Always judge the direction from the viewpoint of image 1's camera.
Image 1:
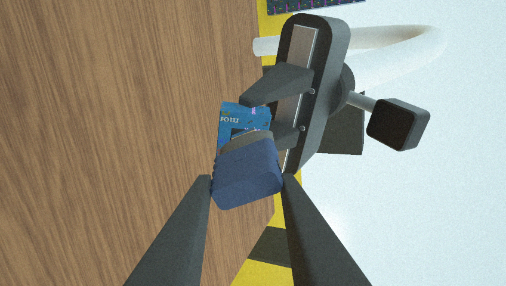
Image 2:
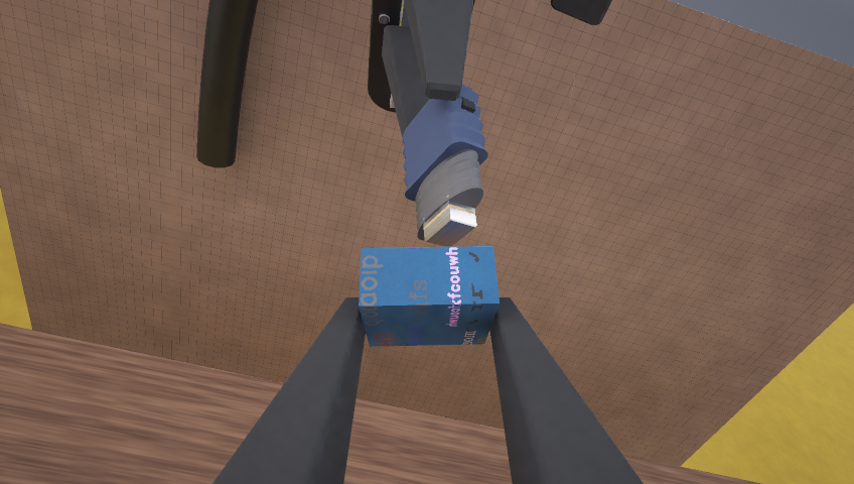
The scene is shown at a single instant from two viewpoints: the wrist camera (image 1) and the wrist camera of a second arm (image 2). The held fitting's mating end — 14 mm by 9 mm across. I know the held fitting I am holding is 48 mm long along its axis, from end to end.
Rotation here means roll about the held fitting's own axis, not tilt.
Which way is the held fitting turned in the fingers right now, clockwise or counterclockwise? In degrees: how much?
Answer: counterclockwise, 23 degrees
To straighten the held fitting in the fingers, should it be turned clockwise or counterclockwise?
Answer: clockwise
